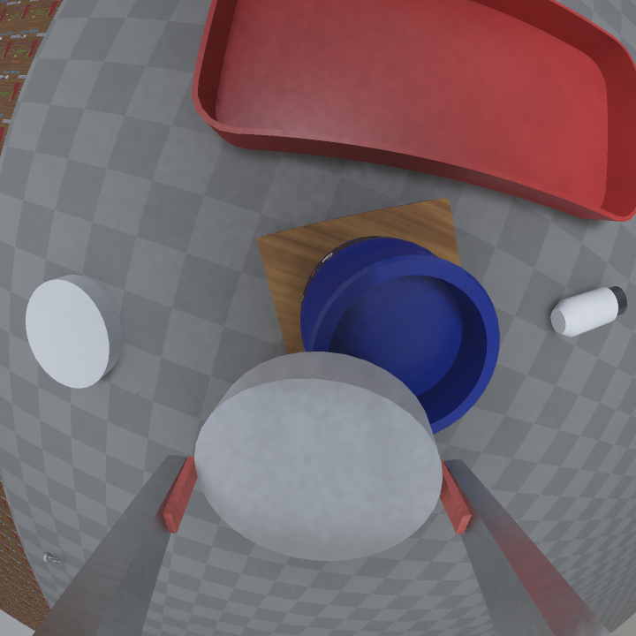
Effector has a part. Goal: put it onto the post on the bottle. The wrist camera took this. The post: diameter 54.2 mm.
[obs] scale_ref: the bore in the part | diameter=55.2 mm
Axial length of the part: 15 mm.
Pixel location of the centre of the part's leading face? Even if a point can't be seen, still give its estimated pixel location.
[320, 453]
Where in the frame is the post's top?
[412, 359]
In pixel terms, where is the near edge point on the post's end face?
[387, 264]
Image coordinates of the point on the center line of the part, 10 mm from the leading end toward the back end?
[316, 477]
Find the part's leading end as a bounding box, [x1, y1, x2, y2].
[215, 351, 431, 524]
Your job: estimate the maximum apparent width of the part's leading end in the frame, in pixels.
217 px
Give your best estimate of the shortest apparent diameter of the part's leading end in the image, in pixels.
171 px
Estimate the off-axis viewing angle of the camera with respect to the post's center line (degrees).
28°
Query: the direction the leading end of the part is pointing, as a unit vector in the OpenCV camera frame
[0.11, -0.27, 0.96]
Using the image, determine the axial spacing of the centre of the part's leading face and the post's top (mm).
5 mm
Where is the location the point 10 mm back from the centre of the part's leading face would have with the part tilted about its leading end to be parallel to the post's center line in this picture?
[322, 477]
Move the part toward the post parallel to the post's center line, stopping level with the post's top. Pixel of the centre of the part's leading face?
[320, 442]
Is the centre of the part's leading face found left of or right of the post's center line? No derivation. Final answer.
Left
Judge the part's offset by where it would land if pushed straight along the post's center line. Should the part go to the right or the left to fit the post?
It should go to the right.
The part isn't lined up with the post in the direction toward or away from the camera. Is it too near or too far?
Too far
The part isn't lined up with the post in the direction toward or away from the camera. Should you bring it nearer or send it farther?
Nearer
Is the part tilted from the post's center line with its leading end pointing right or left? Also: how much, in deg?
Right, 8°
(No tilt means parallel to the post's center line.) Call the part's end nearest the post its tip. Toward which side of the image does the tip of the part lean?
Right
